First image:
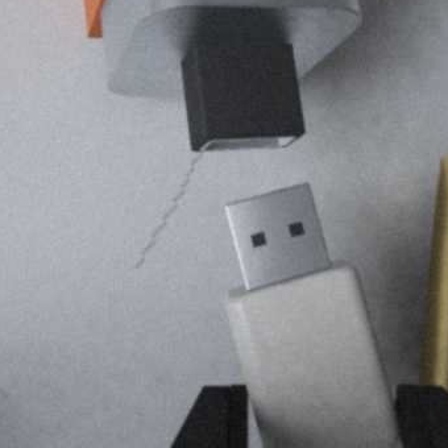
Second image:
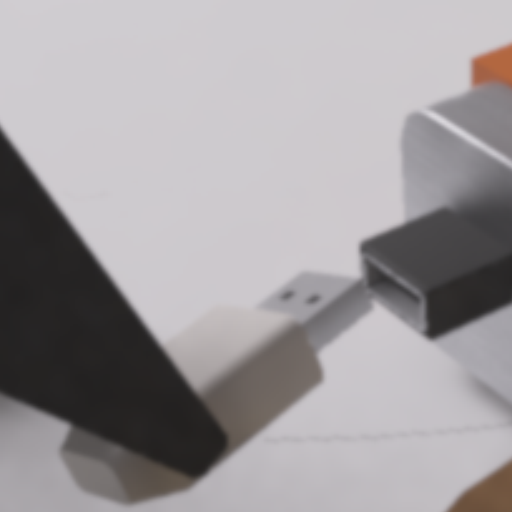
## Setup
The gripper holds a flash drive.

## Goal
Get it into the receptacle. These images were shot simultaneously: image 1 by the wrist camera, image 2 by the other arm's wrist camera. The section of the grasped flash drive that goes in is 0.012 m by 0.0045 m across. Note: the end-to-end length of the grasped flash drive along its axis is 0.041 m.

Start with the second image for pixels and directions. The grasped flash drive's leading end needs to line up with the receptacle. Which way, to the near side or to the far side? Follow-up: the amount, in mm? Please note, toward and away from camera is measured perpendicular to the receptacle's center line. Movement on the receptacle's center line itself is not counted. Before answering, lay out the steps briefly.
The second image: tip at [339, 288], receptacle at [393, 292]
The first image: tip at [265, 193], receptacle at [248, 143]
Let g be the gap along the axis, d the offset away from the second image's camera, and s the offset downward in the second image
s ≈ -3.1 mm
In the second image it looks 6.0 mm out along the axis: 0.88 g + 0.47 d = 6.0
In the first image it looks 1.4 mm across the axis (right is positive): -0.95 d + 0.31 s = 1.4
Solving: g = 8.1 mm, d = -2.5 mm
=> far side, 2.5 mm
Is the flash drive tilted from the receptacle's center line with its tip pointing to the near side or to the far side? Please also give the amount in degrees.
far side, 4°
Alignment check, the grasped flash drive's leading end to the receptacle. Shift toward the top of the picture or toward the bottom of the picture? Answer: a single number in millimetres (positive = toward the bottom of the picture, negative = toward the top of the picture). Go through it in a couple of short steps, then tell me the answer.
Tip at [339, 288], receptacle at [393, 292]
Gap along the axis ≈ 8.1 mm
Pushed straight in, it lands at [392, 265]
Its miss has a component of 24.5 px toward the top of the picture
Scale that way ≈ 7.89 px/mm
Offset = 24.5 / 7.89 = 3.1 mm
=> +3.1
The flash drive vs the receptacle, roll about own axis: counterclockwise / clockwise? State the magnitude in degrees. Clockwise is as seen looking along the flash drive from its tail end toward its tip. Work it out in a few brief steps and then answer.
Across its tip, its midline runs from [332, 273] to [346, 303]
Matched to the receptacle, that would run from [336, 274] to [342, 302]
So it's rolled about 18° counterclockwise
=> counterclockwise, 18°
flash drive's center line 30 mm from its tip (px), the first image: [322, 407]
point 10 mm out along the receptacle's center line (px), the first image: [257, 211]
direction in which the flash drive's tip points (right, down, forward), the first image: [-0.26, -0.96, 0.05]
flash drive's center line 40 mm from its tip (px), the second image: [97, 475]
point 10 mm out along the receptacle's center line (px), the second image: [329, 320]
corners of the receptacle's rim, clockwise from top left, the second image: [364, 255], [421, 297], [423, 329], [366, 287]
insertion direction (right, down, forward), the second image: [0.78, -0.41, 0.47]
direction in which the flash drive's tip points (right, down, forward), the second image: [0.64, -0.59, 0.49]
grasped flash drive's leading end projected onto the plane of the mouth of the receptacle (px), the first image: [257, 136]
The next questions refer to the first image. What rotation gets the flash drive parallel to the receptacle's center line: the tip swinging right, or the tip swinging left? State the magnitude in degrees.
right, 7°
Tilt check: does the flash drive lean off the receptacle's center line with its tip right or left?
left
